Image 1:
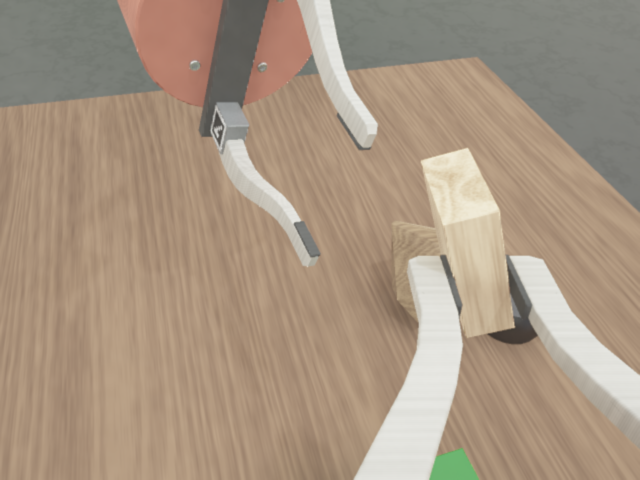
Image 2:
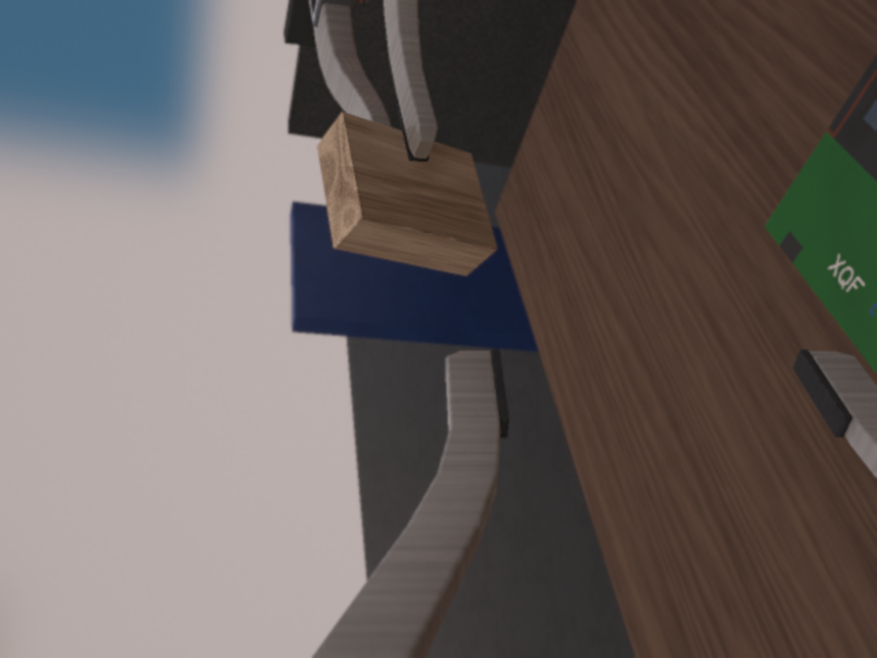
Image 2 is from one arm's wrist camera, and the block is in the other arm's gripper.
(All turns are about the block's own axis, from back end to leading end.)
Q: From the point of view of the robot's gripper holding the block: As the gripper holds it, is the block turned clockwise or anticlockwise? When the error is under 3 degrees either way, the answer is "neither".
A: anticlockwise

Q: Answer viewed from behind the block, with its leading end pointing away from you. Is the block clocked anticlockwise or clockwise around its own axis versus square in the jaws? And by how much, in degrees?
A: anticlockwise, 18 degrees
